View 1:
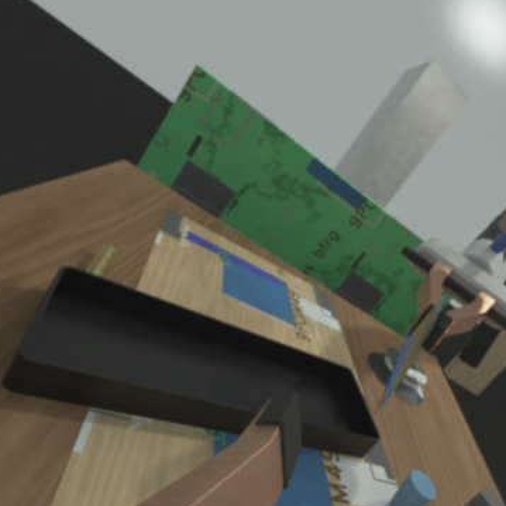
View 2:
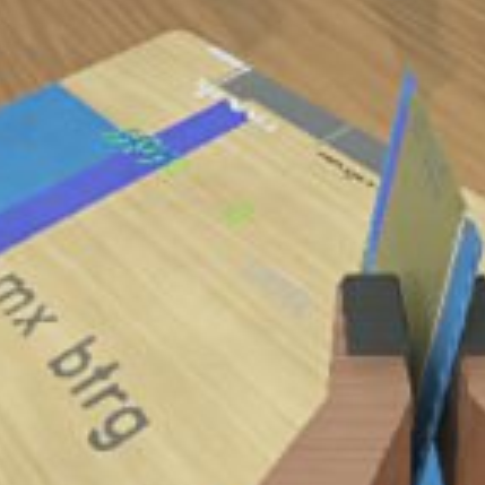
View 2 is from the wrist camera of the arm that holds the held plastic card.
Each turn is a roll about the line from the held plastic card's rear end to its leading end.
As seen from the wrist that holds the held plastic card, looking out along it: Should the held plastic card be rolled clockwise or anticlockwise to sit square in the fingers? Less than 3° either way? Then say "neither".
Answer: anticlockwise
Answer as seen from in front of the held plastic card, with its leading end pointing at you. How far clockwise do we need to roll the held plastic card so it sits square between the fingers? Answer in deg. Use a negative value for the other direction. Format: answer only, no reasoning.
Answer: 12
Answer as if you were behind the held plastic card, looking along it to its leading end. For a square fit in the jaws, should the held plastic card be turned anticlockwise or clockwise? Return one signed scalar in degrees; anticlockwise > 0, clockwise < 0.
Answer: 12
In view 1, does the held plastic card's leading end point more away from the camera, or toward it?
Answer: toward
